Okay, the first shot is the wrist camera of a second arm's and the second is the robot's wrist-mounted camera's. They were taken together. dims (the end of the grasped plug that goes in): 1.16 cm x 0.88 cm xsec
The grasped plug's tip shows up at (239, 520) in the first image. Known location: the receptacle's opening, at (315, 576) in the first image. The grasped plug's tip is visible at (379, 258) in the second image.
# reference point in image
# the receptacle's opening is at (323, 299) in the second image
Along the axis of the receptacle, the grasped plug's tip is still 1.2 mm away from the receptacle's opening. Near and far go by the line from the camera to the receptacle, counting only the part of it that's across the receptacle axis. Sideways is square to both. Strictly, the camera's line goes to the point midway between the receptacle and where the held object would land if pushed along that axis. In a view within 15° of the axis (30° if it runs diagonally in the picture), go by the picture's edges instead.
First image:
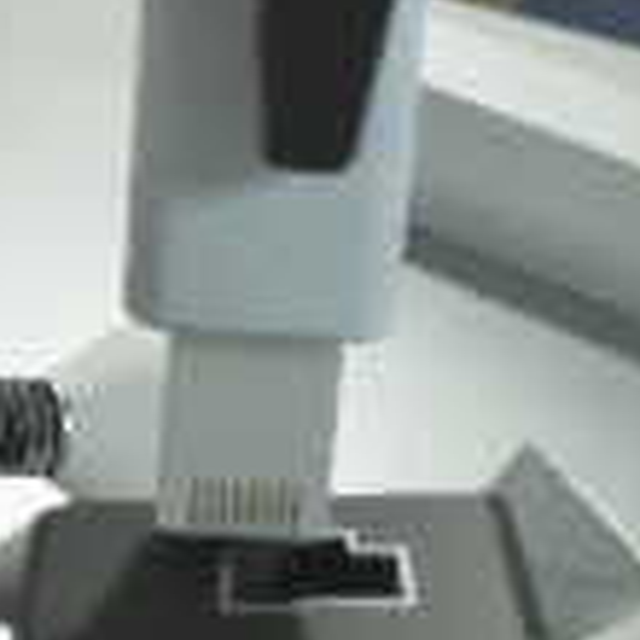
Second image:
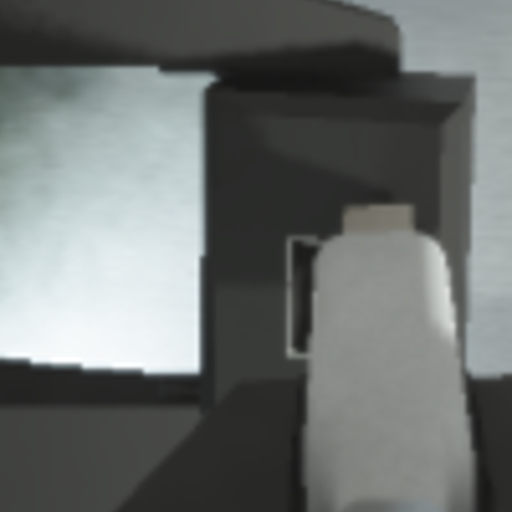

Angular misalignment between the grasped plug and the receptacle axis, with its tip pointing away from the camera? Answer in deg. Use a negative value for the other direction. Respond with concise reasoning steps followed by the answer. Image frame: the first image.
If it were straight, the grasped plug would be seen about 61° from end-on
It's seen about 69° from end-on
Its tail end leans 69 - 61 = 8° away from the camera, so its tip points towards the camera
Answer: -8
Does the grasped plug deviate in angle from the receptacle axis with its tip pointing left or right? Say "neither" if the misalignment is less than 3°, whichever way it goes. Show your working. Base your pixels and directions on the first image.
Tip at (239, 520)
20 mm back along its center line: (261, 245)
If it were straight, that would be at (226, 257)
The difference has a component of 34.5 px right
At about 14.89 px/mm, that's 34.5 / 14.89 = 2.3 mm
Its tail end leans asin(2.3 / 20) = 7° that way, so its tip points left
Answer: Left
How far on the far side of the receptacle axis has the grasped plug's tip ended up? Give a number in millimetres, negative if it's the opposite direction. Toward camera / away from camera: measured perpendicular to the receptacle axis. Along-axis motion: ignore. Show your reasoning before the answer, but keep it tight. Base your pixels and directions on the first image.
The first image: tip at (239, 520), receptacle at (315, 576)
The second image: tip at (379, 258), receptacle at (323, 299)
Let g be the gap along the axis, d the offset away from the first image's camera, and s the offset to the right in the first image
s ≈ -5.1 mm
In the first image it looks 4.0 mm out along the axis: 0.86 g + 0.52 d + 0.01 s = 4.0
In the second image it looks 3.2 mm across the axis (right is positive): 0.91 d + 0.42 s = 3.2
Solving: g = 1.2 mm, d = 5.9 mm
Answer: 5.9
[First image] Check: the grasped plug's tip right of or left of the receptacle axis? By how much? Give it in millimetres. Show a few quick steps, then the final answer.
Tip at (239, 520), receptacle at (315, 576)
Gap along the axis ≈ 1.2 mm
Pushed straight in, it lands at (239, 535)
Its miss has a component of 73.5 px left
Scale that way ≈ 14.48 px/mm
Offset = 73.5 / 14.48 = 5.1 mm
Answer: 5.1 mm left
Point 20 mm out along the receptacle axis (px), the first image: (306, 305)
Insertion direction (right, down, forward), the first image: [0.08, 0.92, 0.37]
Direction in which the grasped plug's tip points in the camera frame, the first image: [-0.05, 0.97, 0.25]
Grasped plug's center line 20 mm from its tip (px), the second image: (383, 347)
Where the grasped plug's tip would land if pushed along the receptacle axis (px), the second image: (381, 255)
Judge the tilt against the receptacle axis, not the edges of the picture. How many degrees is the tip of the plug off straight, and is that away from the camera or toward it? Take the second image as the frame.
3°, toward the camera
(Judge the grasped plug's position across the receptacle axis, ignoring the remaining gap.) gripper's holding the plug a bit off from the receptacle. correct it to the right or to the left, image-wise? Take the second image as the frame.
to the left
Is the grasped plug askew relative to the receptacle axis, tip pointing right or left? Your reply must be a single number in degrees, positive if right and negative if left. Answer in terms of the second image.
-10
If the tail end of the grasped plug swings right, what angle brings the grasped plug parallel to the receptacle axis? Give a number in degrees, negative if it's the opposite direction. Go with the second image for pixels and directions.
-10
